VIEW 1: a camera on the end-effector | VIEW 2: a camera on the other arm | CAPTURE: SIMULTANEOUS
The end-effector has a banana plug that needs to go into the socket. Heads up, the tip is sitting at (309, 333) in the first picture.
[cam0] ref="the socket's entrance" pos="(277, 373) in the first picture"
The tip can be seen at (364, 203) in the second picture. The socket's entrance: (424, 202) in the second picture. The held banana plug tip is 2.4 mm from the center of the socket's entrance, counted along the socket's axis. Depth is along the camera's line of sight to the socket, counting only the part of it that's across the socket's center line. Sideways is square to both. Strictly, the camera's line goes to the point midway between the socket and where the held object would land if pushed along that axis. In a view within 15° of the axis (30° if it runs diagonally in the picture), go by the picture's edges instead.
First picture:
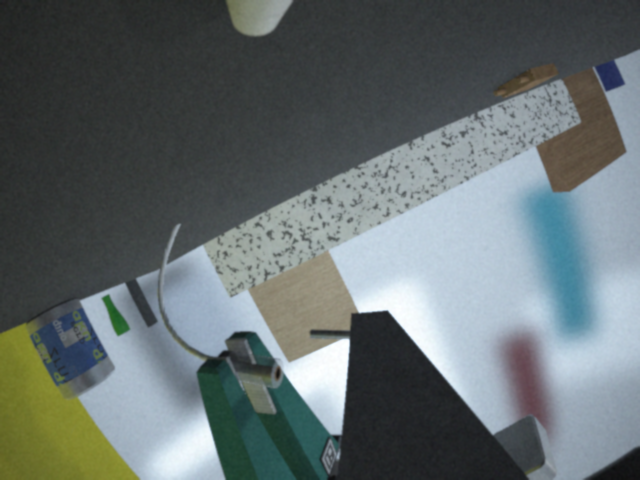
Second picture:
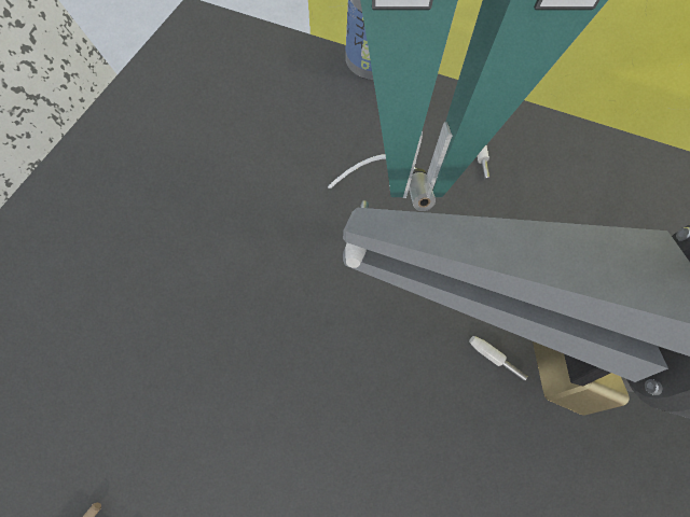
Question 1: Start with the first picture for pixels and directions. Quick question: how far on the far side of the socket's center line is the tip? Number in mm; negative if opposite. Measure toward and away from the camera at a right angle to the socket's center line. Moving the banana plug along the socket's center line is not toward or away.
24

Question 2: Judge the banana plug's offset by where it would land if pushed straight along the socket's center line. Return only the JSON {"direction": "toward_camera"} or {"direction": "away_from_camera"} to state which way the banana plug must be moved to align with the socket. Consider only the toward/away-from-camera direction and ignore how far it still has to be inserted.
{"direction": "toward_camera"}

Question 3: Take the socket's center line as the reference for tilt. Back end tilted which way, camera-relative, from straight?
Away from the camera.

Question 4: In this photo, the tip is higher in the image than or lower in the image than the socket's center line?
Higher

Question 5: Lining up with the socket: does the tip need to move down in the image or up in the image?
Down
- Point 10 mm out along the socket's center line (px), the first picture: (304, 377)
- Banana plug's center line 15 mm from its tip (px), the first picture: (344, 334)
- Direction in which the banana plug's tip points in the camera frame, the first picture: [-0.99, 0.00, 0.13]
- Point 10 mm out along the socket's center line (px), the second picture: (428, 215)
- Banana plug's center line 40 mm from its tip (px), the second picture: (353, 262)
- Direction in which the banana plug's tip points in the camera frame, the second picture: [0.16, -0.71, 0.69]
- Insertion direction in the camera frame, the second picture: [0.01, -0.74, 0.67]
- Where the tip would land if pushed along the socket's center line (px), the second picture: (364, 200)
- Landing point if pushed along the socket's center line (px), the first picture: (304, 333)
